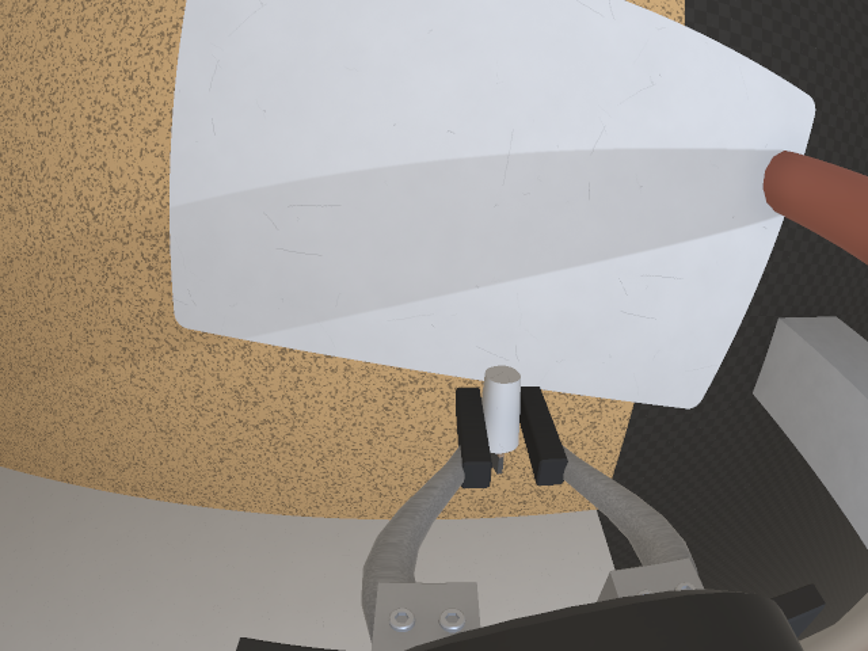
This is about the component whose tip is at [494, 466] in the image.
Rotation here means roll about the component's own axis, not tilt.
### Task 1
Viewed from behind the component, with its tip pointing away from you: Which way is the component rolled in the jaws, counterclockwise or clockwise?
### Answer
counterclockwise
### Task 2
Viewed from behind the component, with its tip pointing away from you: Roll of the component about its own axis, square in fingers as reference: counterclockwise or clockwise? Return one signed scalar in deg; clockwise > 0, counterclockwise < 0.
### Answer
-17
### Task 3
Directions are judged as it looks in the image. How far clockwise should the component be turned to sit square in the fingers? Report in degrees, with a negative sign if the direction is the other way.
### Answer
17
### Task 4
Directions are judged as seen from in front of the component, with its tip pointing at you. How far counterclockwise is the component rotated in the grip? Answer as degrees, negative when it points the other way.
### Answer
-17
